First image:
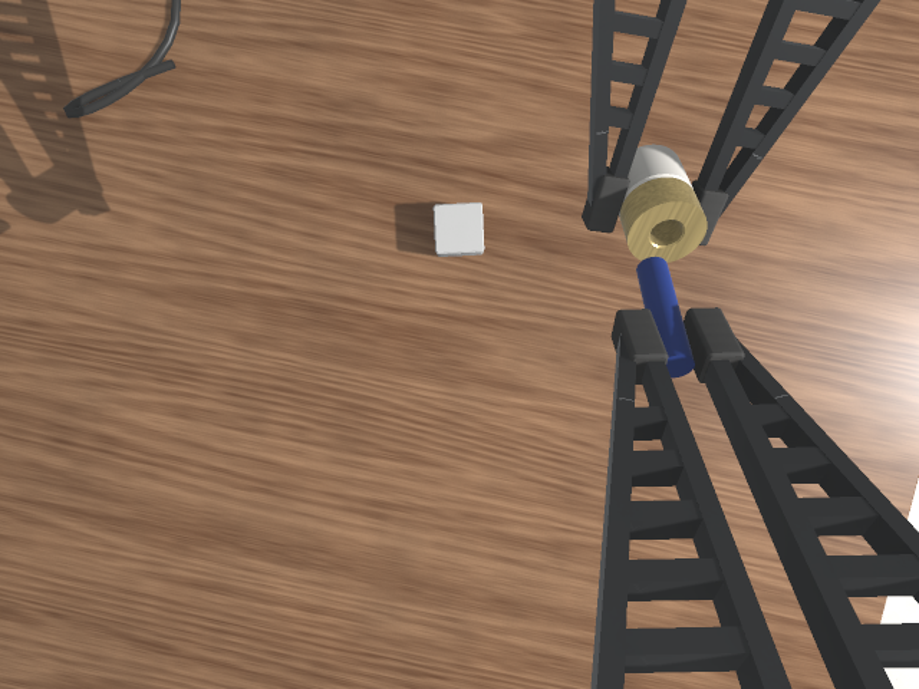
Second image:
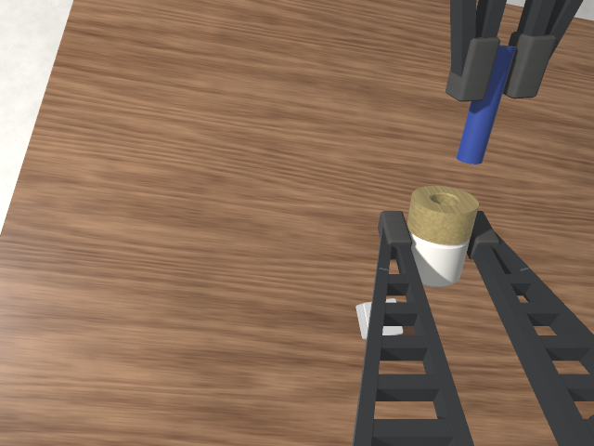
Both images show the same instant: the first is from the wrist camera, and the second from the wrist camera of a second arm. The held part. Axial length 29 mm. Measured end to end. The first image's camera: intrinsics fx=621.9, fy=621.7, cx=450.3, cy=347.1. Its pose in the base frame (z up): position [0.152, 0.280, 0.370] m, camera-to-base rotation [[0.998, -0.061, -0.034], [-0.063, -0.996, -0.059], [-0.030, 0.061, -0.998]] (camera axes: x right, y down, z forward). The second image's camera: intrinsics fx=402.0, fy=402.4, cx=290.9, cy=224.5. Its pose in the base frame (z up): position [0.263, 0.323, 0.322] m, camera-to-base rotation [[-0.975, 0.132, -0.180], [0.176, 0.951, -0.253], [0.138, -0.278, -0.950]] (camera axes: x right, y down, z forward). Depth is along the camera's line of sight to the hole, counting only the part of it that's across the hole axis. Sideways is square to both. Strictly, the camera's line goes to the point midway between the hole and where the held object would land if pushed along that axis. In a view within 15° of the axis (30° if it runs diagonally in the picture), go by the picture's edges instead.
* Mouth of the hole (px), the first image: (666, 234)
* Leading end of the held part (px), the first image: (651, 268)
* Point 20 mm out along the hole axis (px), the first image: (688, 292)
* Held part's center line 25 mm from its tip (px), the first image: (672, 351)
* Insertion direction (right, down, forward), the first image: [0.00, -0.74, 0.67]
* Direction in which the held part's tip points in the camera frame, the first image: [0.05, -0.74, 0.67]
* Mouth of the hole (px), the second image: (444, 198)
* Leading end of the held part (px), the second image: (469, 159)
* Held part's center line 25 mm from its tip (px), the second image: (496, 62)
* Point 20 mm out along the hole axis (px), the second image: (459, 129)
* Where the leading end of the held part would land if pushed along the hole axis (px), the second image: (460, 195)
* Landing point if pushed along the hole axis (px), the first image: (641, 237)

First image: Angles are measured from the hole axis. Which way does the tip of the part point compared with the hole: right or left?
Right

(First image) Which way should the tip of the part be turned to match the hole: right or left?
Left
